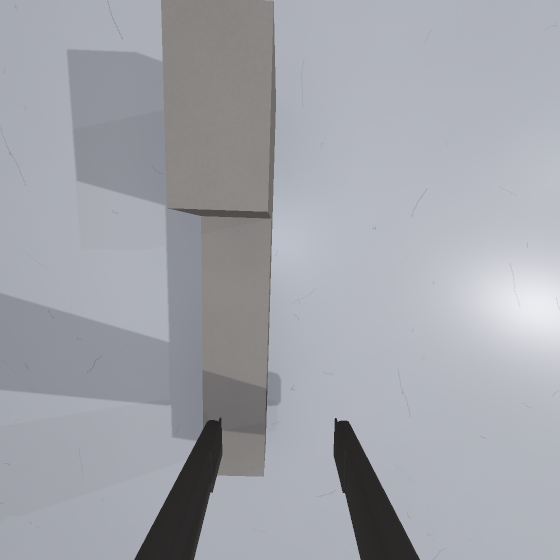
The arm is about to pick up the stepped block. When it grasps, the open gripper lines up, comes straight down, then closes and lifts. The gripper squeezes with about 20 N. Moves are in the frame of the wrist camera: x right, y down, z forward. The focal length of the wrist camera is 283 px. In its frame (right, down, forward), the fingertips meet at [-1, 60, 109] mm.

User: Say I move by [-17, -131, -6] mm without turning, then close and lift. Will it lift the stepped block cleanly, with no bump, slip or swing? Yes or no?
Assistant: Yes
